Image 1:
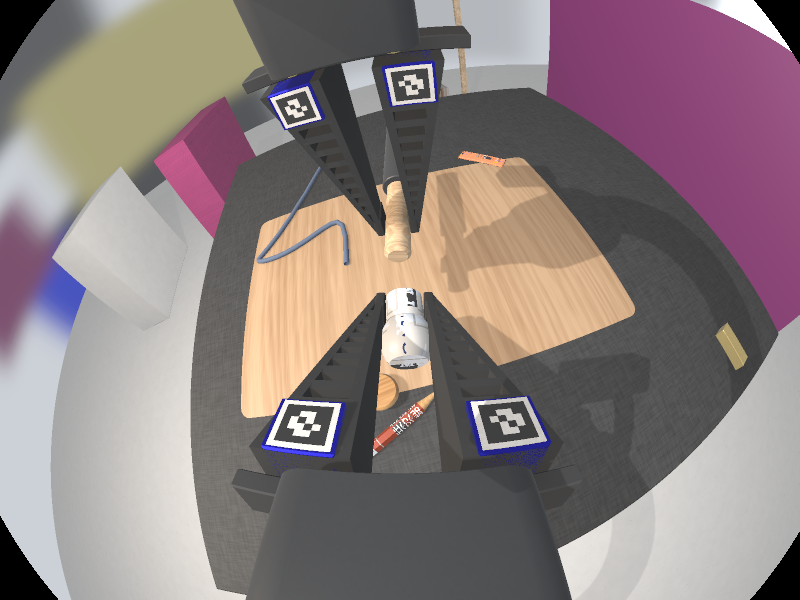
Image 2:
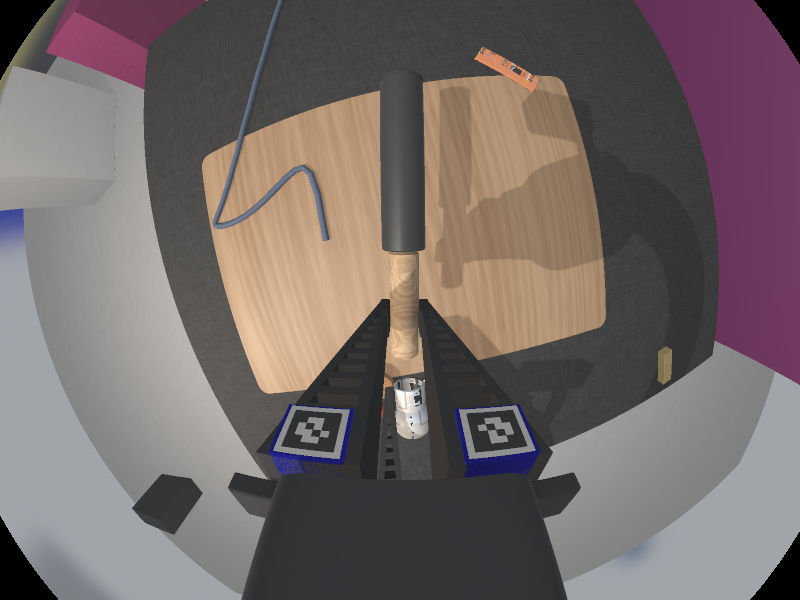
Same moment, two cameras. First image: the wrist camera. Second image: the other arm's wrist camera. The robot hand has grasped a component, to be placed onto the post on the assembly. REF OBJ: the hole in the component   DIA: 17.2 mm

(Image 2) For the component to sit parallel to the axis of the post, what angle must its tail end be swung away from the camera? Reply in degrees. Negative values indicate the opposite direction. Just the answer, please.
7
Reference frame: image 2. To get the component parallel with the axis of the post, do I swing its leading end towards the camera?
Yes
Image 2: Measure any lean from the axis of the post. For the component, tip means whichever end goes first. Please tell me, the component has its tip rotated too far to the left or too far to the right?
Too far to the left.
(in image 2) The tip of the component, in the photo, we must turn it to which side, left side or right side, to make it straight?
right
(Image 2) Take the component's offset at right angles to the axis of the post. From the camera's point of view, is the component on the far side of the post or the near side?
The far side
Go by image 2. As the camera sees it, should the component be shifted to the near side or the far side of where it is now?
the near side
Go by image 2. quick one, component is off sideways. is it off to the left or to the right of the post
to the right
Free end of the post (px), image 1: [397, 256]
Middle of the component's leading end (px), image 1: [403, 298]
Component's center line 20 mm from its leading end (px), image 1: [406, 329]
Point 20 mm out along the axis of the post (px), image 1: [397, 285]
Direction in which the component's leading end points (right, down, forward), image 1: [-0.07, -0.82, 0.57]
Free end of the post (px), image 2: [404, 355]
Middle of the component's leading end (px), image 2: [409, 384]
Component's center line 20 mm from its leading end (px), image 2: [411, 409]
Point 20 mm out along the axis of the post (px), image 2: [405, 383]
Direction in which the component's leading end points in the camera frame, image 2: [-0.09, -0.98, -0.18]
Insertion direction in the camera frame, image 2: [-0.01, -0.96, -0.29]
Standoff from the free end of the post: 24.9 mm
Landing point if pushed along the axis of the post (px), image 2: [408, 350]
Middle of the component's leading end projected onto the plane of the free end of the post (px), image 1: [403, 261]
